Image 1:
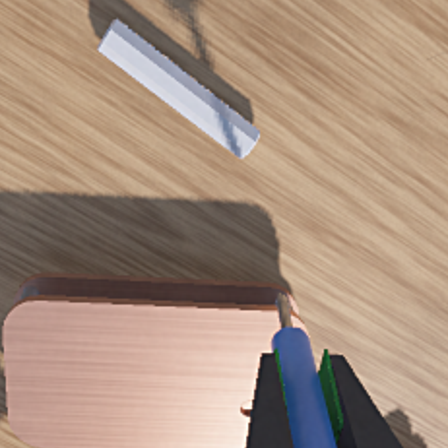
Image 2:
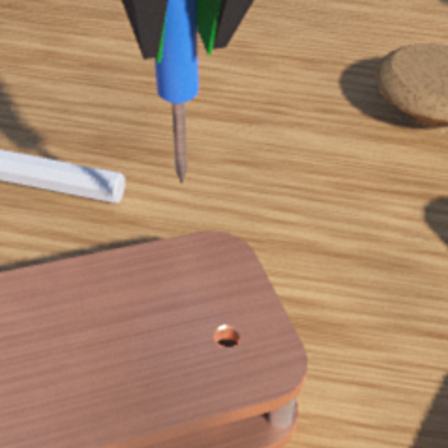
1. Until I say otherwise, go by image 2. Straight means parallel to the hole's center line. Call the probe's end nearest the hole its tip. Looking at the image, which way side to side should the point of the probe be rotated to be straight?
Left
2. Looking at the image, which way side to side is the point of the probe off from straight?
Right
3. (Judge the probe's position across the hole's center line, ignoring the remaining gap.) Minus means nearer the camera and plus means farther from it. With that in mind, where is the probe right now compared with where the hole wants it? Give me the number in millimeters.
+38.2 mm
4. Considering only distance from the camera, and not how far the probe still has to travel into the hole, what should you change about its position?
Move it closer to the camera
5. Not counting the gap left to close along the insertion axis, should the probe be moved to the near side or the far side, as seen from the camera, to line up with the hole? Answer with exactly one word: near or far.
near
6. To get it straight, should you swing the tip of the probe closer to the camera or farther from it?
closer
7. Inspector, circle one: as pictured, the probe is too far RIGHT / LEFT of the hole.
Left
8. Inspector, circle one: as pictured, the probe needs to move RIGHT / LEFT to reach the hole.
Right
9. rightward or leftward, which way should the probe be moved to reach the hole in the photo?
rightward
